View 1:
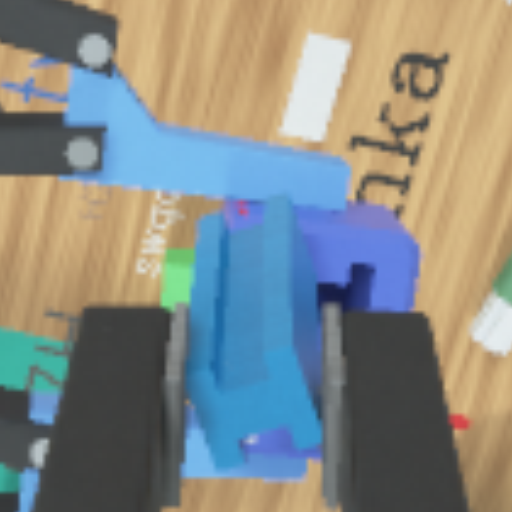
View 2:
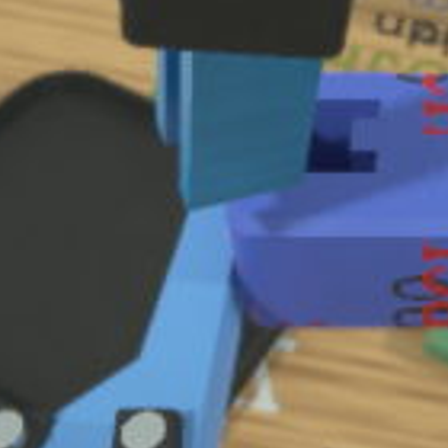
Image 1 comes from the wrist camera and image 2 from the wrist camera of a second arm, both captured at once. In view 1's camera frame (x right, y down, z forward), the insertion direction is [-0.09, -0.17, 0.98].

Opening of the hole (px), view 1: (324, 303)
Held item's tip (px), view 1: (257, 245)
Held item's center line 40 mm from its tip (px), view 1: (254, 389)
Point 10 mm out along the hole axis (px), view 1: (332, 322)
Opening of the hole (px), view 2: (327, 134)
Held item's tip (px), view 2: (229, 153)
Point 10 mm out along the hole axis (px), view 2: (321, 76)
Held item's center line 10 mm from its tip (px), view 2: (233, 94)
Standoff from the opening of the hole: 0.89 cm
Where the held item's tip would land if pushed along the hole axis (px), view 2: (240, 204)
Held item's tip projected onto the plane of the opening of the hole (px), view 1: (253, 231)
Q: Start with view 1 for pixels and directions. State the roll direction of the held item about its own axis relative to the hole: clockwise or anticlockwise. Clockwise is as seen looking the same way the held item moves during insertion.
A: Anticlockwise
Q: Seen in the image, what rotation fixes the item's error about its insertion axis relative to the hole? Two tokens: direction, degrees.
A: clockwise 25.8
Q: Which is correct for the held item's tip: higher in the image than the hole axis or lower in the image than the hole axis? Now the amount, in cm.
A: Higher, 1.10 cm
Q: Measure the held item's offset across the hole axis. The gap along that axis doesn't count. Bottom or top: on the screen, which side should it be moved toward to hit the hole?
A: bottom
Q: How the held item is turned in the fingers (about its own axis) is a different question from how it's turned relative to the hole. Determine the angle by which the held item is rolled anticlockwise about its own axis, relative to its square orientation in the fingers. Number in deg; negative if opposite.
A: 18.8
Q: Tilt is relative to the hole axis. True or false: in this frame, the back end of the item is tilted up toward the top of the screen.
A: False
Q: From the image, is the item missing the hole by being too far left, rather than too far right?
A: Yes
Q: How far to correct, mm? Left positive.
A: -10.4 mm
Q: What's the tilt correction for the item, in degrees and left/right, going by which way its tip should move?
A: 4.7° left
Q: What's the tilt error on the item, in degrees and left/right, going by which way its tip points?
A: 4.7° right
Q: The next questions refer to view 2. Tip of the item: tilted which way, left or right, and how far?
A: 10.5° to the left
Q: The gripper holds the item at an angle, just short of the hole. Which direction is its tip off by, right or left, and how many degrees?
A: Left, 10.5 degrees
